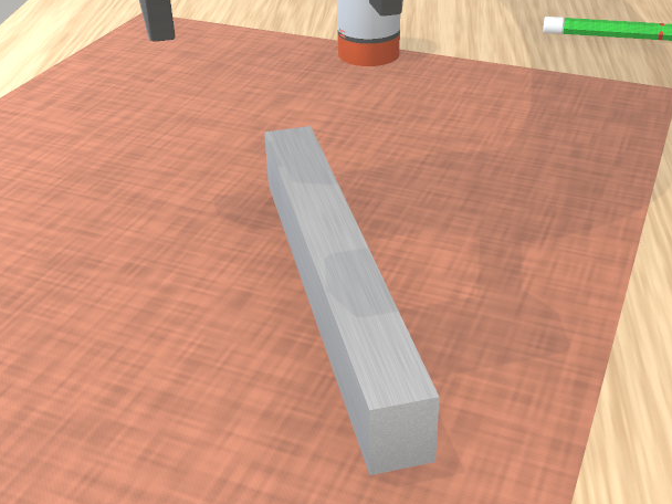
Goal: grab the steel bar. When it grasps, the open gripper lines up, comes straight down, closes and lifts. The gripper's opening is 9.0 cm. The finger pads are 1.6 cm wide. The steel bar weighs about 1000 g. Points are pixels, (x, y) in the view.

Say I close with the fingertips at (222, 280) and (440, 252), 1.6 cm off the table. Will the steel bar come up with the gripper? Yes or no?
Yes
